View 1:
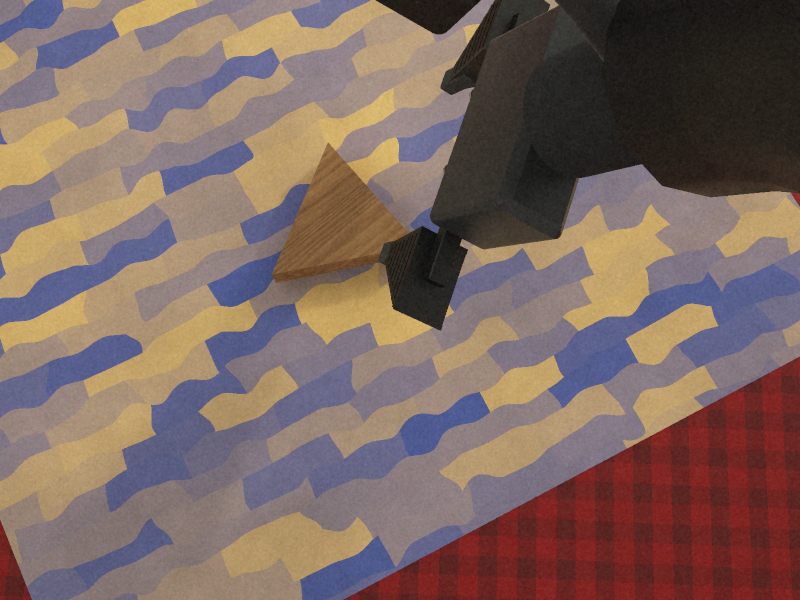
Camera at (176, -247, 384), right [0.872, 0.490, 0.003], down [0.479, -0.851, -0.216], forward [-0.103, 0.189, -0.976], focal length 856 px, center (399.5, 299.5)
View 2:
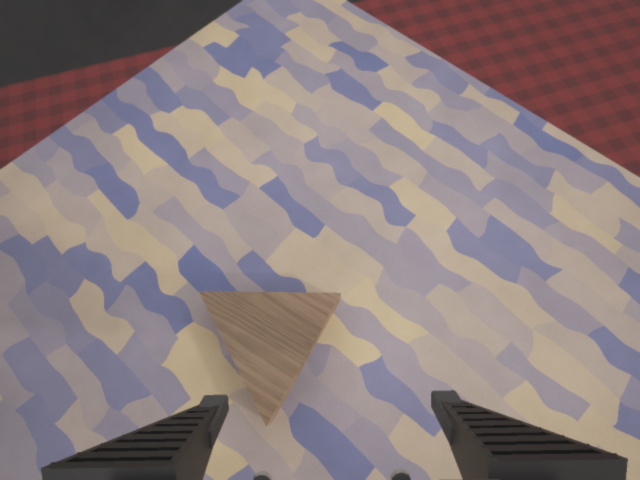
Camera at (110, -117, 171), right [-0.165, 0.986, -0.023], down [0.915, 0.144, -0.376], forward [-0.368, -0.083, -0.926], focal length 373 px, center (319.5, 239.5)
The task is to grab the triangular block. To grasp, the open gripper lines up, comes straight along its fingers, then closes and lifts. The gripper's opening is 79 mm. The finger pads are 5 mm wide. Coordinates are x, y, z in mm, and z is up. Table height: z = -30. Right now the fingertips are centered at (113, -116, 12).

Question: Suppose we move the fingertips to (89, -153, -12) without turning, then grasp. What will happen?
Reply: It slips out as the fingers close.
